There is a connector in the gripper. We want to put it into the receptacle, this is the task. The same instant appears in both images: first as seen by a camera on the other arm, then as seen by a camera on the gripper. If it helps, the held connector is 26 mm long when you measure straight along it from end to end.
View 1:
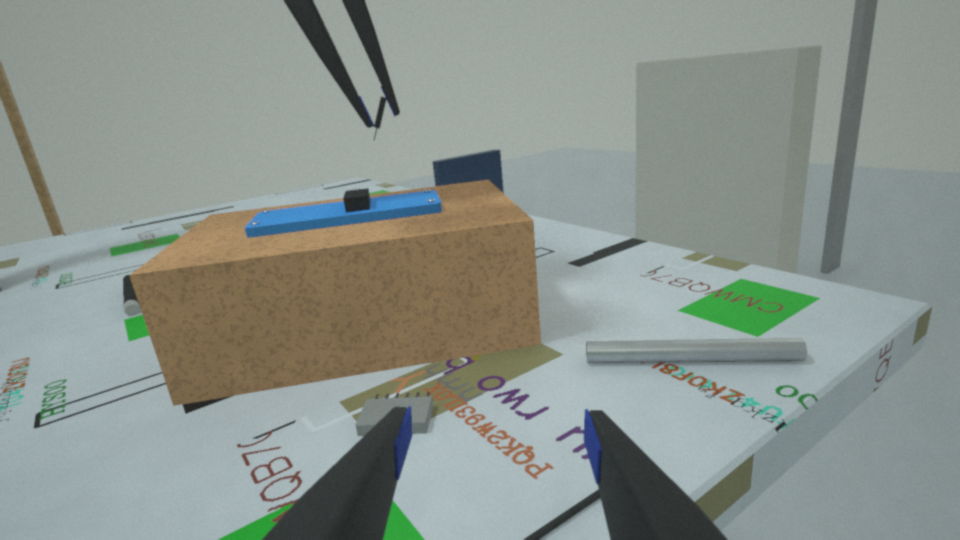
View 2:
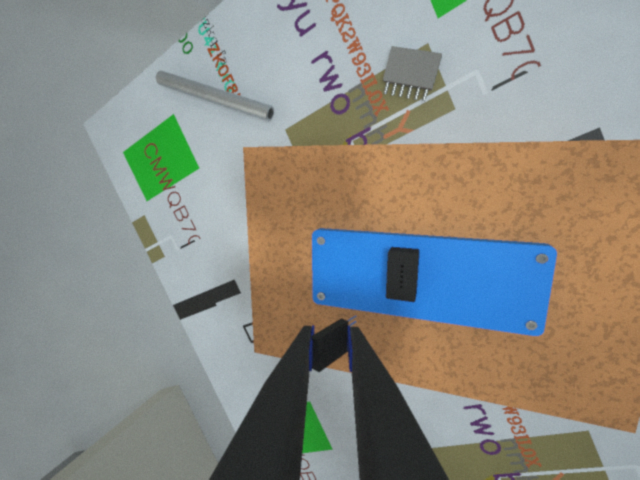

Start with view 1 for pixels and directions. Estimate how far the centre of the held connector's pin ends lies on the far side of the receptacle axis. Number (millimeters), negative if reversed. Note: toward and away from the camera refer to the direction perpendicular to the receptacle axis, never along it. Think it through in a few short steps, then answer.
View 1: tip at (374, 139), receptacle at (356, 193)
View 2: tip at (355, 327), receptacle at (401, 276)
Let g be the gap along the axis, d the offset away from view 1's camera, and s the offset to the right in view 1
s ≈ 15.6 mm
In view 1 it looks 30.1 mm out along the axis: 0.98 g + 0.18 d = 30.1
In view 2 it looks 26.5 mm out along the axis: 0.34 g + 0.9 d + 0.29 s = 26.5
Solving: g = 28.2 mm, d = 13.8 mm
Final answer: 13.8

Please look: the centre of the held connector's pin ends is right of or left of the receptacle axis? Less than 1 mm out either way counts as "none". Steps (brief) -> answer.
Tip at (374, 139), receptacle at (356, 193)
Gap along the axis ≈ 28.1 mm
Pushed straight in, it lands at (381, 185)
Its miss has a component of 26.0 px right
Scale that way ≈ 1.67 px/mm
Offset = 26.0 / 1.67 = 15.6 mm
Final answer: right

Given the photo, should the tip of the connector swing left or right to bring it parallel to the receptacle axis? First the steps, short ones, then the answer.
Tip at (374, 139)
20 mm back along its center line: (381, 106)
If it were straight, that would be at (368, 105)
The difference has a component of 12.5 px right
At about 1.7 px/mm, that's 12.5 / 1.7 = 7.4 mm
Its rear end leans asin(7.4 / 20) = 22° that way, so its tip points left
Final answer: right
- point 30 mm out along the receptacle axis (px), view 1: (347, 141)
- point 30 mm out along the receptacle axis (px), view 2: (392, 301)
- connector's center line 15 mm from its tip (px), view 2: (333, 342)
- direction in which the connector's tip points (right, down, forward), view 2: [0.66, -0.20, 0.72]
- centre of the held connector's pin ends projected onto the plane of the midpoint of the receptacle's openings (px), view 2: (369, 301)

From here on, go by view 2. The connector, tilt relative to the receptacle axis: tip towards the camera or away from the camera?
towards
